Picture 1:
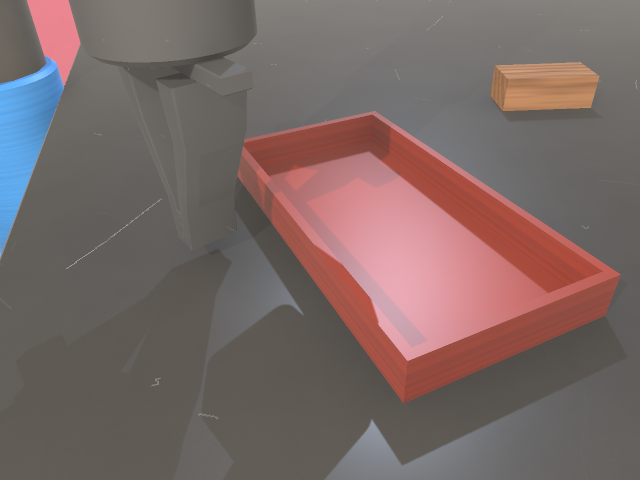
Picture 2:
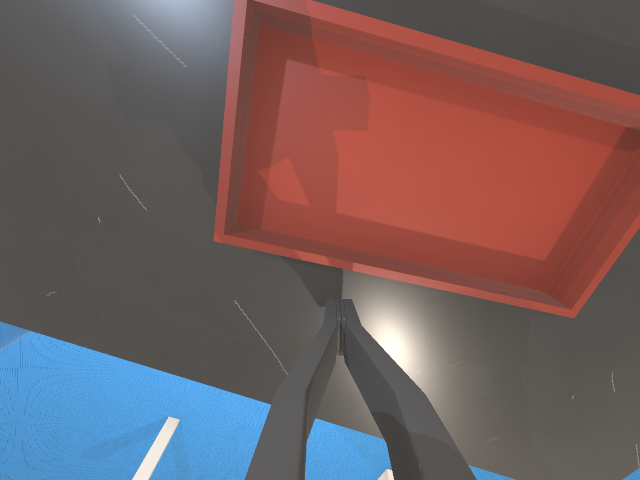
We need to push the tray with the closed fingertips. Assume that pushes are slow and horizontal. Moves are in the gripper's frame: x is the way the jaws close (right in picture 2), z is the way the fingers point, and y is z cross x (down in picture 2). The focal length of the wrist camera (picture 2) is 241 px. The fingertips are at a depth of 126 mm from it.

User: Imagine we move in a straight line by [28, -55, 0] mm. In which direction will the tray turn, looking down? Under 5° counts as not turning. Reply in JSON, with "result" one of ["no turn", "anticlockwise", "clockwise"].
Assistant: {"result": "no turn"}

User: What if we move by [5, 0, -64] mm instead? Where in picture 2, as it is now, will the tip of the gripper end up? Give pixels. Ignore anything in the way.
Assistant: [372, 467]
